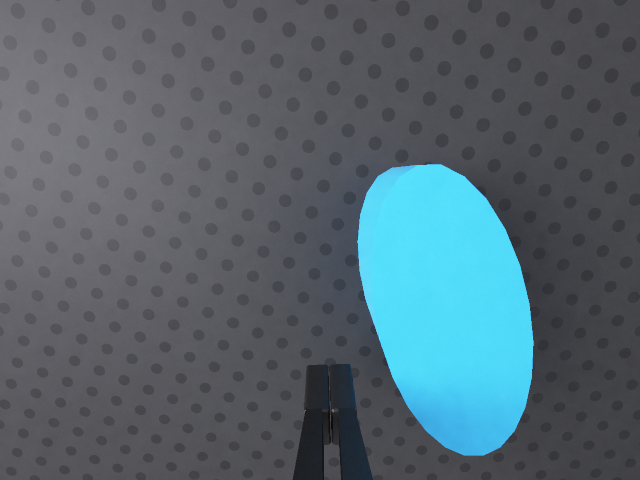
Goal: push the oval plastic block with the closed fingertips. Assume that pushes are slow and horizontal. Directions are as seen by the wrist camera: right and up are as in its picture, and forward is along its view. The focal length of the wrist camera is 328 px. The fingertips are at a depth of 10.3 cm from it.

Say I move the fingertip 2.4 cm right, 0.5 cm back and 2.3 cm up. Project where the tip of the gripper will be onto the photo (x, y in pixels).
(410, 311)

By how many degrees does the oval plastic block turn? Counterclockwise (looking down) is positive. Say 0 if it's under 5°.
-19

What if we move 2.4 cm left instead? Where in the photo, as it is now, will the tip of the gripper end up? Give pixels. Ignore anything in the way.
(252, 379)

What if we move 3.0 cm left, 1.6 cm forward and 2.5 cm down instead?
(245, 430)
